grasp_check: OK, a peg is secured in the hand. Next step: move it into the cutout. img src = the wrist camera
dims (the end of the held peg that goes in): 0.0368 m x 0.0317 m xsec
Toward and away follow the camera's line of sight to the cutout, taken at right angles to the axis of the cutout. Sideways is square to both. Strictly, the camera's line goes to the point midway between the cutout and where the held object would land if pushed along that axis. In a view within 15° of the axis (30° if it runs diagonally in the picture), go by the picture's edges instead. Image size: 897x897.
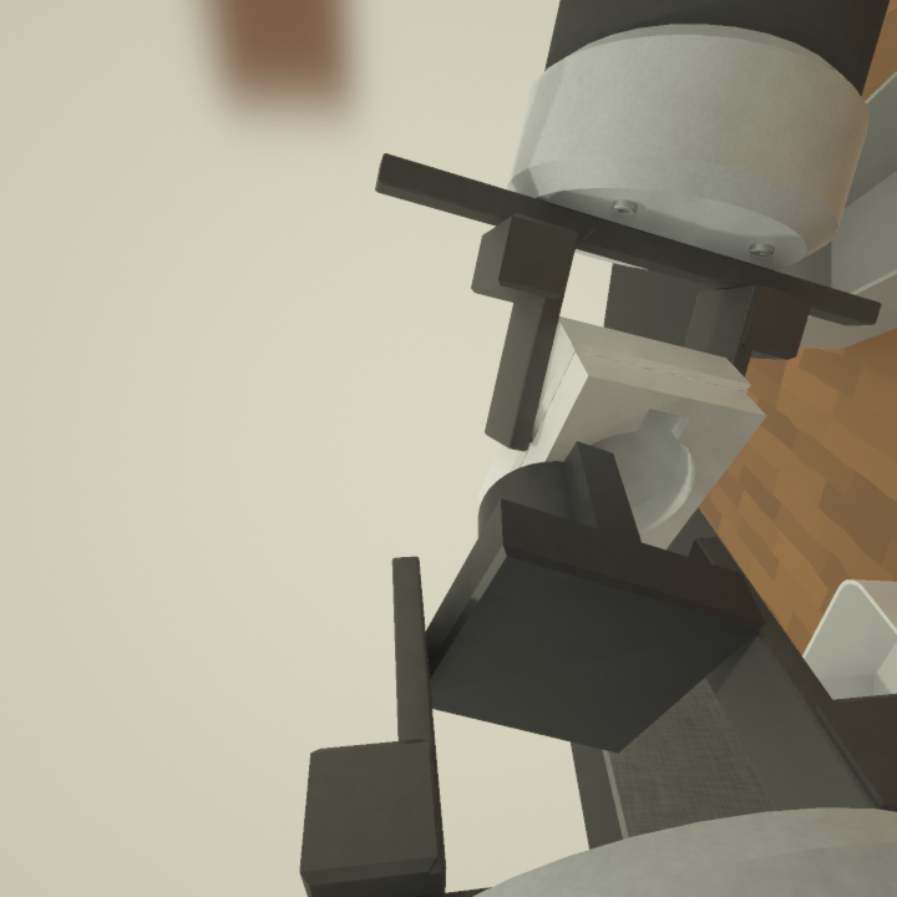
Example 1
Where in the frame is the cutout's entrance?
[622, 490]

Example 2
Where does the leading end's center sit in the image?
[549, 517]

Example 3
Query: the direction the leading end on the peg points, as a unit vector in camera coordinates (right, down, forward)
[0.04, -0.59, 0.81]

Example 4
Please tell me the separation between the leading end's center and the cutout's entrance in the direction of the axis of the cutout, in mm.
4.3 mm

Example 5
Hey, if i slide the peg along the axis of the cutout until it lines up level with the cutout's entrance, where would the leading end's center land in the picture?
[545, 504]

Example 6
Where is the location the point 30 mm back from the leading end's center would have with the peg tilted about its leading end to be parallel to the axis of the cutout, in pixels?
[586, 635]

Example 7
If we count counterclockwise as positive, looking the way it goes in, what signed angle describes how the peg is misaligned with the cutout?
-3.7°

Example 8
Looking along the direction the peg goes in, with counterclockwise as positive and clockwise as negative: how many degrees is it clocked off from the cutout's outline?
-3.7°

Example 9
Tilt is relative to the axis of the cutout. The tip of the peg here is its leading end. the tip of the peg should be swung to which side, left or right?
left

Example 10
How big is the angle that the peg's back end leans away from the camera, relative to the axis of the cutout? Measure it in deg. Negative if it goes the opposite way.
-5.1

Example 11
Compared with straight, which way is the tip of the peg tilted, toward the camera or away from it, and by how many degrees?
Away from the camera, 5.1°
